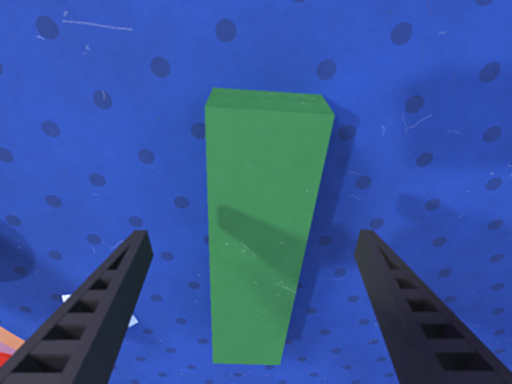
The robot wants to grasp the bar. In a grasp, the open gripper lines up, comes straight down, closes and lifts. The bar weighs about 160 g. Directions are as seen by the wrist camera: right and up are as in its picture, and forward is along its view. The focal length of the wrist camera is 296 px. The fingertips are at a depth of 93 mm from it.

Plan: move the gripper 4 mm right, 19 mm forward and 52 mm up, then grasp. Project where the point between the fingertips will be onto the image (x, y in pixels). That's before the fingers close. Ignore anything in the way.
(265, 95)

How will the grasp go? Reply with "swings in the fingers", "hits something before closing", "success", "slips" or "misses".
success

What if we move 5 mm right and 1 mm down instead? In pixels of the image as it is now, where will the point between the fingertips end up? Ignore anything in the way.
(269, 244)

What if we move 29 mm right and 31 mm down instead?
(346, 341)
